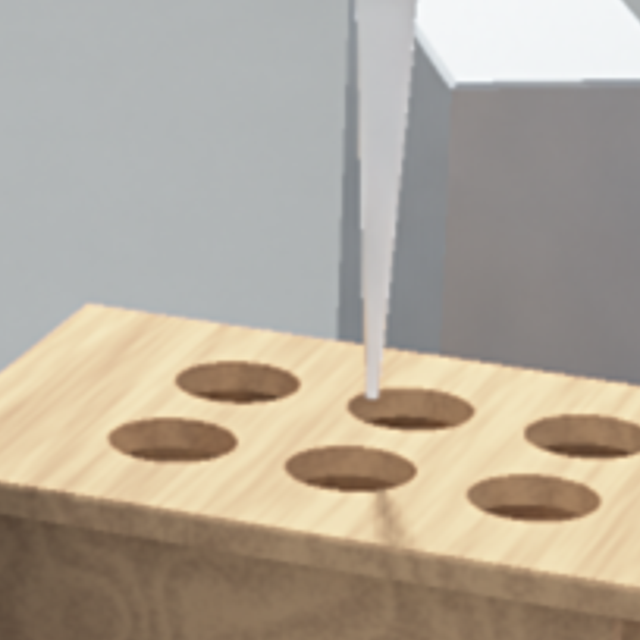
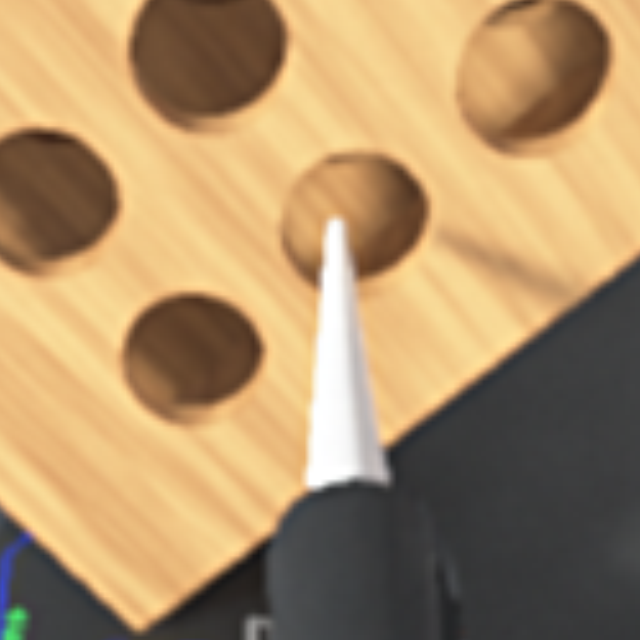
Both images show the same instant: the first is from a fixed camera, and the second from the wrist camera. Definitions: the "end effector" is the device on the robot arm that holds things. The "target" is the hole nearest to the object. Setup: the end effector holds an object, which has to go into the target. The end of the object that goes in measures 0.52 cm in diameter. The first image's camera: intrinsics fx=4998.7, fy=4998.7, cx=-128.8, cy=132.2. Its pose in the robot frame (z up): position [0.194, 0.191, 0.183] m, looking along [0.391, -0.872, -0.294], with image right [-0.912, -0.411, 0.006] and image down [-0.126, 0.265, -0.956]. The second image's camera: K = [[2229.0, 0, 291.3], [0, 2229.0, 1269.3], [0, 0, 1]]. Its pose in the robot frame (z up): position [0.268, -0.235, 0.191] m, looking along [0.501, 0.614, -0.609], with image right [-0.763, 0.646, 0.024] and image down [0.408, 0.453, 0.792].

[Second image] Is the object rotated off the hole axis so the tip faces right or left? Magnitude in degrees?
right, 1 deg
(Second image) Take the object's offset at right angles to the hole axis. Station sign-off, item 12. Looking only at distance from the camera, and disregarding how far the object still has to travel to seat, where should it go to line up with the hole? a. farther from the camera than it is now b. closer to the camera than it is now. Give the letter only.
a
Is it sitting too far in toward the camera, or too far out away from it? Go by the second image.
Too far in toward the camera
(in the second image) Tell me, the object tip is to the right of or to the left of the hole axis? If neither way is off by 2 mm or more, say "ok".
ok
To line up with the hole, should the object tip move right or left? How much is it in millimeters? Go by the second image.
right, 1.3 mm
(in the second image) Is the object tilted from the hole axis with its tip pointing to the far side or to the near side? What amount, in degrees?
far side, 1 deg
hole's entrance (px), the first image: (350, 468)
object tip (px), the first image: (371, 395)
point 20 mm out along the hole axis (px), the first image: (359, 233)
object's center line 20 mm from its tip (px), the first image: (381, 158)
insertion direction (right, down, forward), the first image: [-0.01, 0.96, 0.29]
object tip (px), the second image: (337, 227)
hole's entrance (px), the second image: (356, 226)
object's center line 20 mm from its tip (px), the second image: (344, 388)
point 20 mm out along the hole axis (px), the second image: (369, 384)
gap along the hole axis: 5.3 mm
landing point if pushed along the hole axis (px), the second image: (334, 188)
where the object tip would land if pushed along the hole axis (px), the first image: (369, 457)
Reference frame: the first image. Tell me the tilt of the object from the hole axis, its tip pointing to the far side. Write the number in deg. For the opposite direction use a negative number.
-1
